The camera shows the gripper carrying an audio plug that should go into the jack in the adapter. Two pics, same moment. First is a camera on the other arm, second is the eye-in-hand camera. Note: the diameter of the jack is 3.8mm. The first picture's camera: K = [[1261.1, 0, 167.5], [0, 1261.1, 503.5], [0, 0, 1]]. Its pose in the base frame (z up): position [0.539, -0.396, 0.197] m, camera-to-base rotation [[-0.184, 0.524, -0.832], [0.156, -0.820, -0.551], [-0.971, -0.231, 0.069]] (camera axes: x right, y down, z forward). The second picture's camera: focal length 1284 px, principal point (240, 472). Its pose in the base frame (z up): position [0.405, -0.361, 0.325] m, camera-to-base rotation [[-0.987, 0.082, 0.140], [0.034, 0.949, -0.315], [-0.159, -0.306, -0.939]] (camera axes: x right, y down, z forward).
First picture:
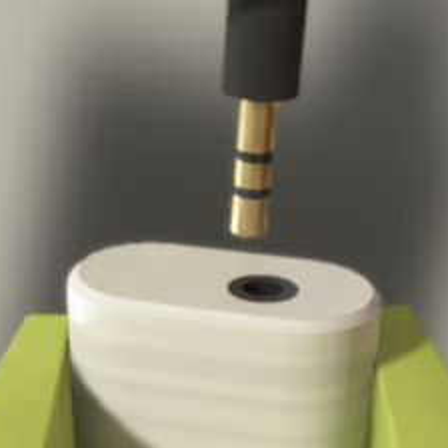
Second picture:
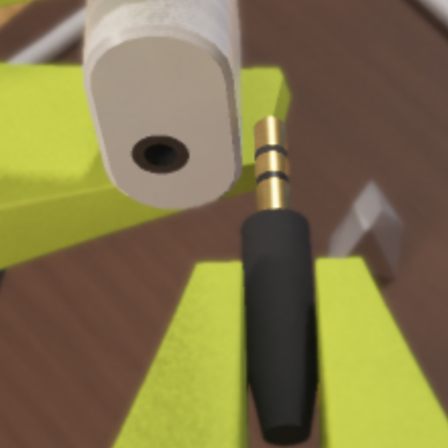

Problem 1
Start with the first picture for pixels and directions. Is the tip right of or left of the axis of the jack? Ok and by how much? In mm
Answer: left, 2 mm

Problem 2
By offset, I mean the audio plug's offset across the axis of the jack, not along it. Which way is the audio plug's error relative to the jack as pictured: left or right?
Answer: Left

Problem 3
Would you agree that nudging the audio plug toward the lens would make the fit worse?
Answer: No

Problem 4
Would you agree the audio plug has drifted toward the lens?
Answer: No

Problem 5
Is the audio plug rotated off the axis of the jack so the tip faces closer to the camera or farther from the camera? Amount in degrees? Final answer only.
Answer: closer, 1°

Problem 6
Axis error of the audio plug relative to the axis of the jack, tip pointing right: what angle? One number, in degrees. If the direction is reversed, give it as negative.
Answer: -2
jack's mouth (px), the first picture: (262, 288)
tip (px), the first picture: (248, 235)
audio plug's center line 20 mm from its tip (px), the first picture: (265, 25)
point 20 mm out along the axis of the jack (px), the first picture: (275, 62)
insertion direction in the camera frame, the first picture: [-0.01, 0.84, 0.54]
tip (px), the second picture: (269, 124)
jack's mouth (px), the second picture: (160, 154)
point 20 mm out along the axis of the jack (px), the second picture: (157, 301)
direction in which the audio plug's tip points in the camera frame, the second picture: [-0.03, -0.91, 0.42]
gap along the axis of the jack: 0 mm
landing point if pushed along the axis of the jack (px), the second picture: (269, 122)
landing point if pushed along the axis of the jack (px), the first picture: (248, 236)
